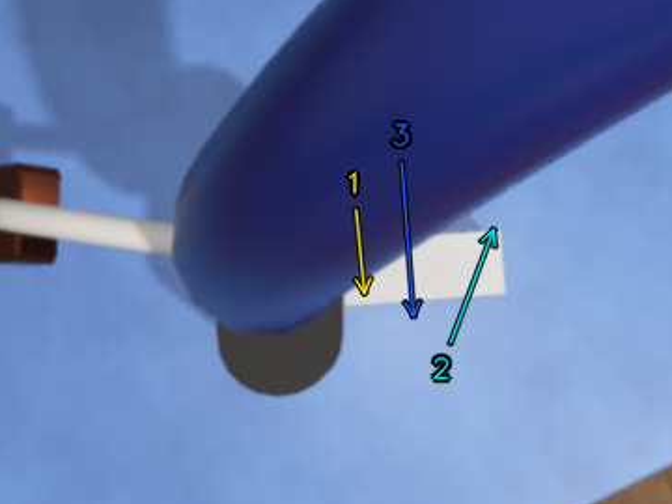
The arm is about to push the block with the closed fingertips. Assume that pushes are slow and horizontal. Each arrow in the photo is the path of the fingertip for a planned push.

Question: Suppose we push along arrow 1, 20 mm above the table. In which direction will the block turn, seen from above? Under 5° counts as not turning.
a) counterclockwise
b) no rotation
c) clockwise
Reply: a
